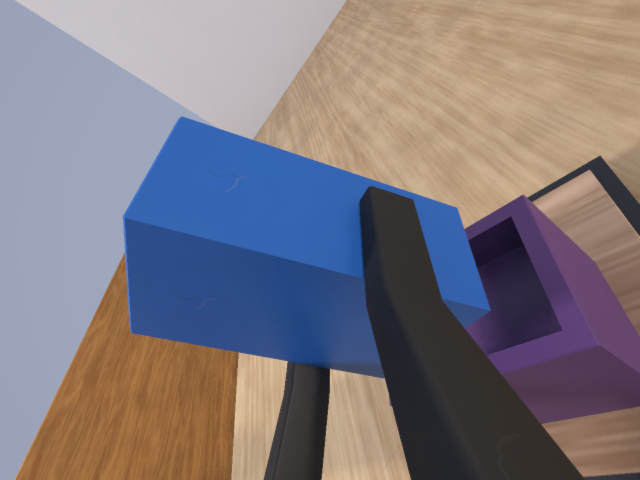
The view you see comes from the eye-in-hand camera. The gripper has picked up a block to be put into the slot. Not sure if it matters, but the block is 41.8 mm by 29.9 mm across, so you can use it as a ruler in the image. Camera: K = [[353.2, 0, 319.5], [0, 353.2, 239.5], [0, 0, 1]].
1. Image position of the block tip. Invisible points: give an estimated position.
(422, 298)
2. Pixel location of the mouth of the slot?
(454, 301)
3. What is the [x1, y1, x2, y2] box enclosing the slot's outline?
[388, 216, 562, 383]
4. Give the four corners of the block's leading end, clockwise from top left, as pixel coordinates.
(458, 210), (490, 310), (390, 377), (382, 291)
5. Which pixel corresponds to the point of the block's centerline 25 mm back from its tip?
(337, 277)
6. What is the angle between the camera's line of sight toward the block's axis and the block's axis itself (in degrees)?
58
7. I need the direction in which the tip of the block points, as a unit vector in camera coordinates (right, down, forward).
[0.93, 0.26, 0.25]
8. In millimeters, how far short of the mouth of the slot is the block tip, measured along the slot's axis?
15 mm
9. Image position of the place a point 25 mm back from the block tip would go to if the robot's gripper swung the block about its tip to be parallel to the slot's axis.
(354, 261)
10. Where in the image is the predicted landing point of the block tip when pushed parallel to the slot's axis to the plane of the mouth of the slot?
(457, 317)
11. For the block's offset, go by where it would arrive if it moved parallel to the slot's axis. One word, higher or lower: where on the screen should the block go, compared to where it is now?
higher
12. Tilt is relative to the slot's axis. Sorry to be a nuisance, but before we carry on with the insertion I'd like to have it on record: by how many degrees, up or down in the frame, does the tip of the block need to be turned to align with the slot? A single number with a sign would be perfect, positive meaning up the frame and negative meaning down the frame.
-13°
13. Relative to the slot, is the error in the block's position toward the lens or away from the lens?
Toward the lens
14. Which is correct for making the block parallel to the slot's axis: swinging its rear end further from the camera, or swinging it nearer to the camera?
nearer
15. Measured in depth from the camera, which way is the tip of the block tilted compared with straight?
Toward the camera
